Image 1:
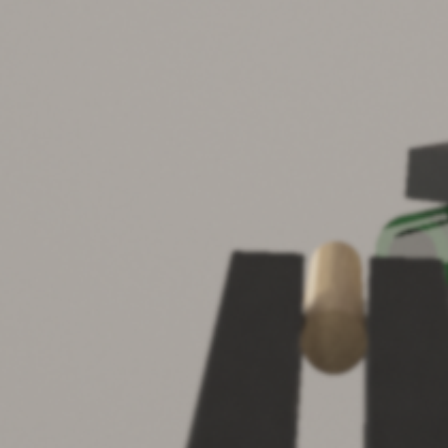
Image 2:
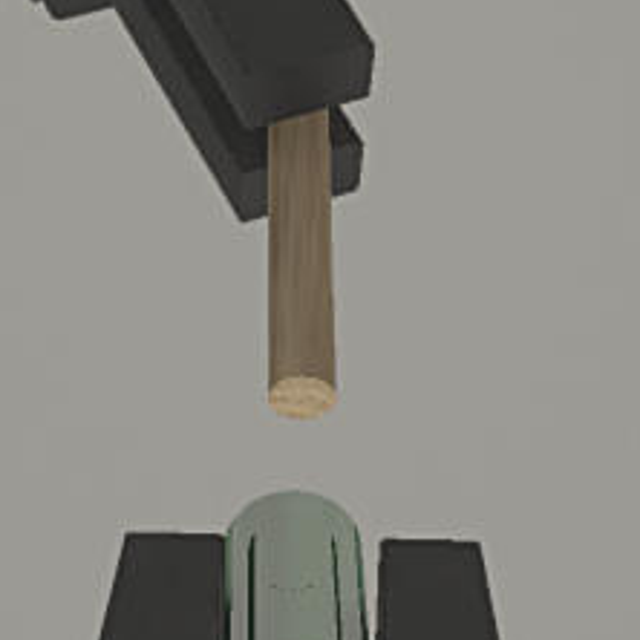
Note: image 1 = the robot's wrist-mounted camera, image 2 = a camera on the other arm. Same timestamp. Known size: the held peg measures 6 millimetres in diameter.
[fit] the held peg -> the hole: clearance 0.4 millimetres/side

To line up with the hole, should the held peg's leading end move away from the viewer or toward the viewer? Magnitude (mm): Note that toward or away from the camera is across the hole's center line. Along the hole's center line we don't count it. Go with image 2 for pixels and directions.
toward, 0.1 mm

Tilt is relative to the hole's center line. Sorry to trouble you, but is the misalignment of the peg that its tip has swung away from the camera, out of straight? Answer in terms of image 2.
Yes

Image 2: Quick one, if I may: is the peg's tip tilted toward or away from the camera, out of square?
Away
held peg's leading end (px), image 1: x=336, y=266
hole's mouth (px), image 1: x=412, y=254
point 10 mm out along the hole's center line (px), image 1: x=383, y=263
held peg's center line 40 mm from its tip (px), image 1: x=334, y=335
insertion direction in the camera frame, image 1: [0.42, 0.03, 0.91]
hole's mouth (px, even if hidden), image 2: x=292, y=550
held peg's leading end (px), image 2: x=302, y=398
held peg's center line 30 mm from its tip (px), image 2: x=298, y=152
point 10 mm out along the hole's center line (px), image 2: x=290, y=483
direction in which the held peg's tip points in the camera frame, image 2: [0.01, 0.73, -0.69]
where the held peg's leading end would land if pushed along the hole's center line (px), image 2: x=308, y=551
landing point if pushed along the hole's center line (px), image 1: x=412, y=244
